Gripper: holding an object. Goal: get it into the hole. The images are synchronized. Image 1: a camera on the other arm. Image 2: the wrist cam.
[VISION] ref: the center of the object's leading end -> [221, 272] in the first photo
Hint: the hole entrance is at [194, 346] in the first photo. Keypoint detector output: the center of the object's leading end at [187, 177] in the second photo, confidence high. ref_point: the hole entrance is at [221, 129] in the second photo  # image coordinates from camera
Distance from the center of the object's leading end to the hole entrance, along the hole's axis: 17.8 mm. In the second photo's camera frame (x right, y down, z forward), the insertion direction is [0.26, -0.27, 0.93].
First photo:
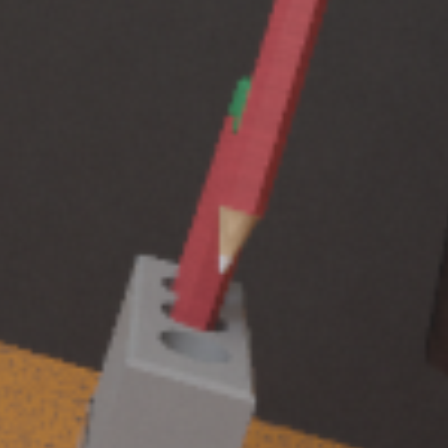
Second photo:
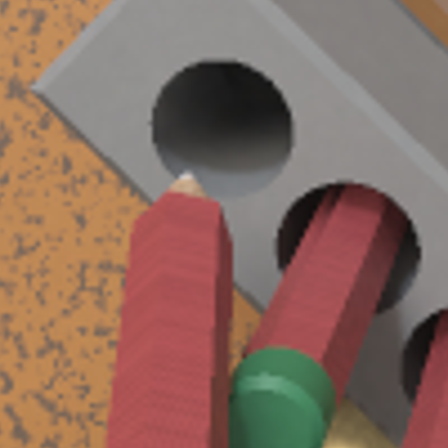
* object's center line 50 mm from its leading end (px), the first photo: [288, 45]
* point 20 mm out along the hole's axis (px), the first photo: [222, 262]
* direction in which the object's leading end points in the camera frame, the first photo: [-0.27, 0.96, 0.08]
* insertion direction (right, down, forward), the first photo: [-0.27, 0.91, 0.31]
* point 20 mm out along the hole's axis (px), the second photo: [184, 179]
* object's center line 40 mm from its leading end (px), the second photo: [172, 370]
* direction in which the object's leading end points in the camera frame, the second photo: [0.08, -0.42, 0.90]
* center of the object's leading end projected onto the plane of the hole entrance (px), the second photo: [220, 133]
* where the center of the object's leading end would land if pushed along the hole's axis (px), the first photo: [196, 346]
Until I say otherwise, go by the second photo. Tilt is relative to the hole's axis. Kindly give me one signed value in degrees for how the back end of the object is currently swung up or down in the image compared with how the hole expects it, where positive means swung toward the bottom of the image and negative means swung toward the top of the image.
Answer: +9°
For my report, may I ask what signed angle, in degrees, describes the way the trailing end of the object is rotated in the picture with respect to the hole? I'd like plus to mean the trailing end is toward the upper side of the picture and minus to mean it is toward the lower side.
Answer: -9°
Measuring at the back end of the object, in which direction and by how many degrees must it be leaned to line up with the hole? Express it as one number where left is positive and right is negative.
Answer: +10°
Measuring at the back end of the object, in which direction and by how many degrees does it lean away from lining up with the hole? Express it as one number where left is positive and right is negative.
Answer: -10°
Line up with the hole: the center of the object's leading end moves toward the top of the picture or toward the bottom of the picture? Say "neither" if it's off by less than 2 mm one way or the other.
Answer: neither
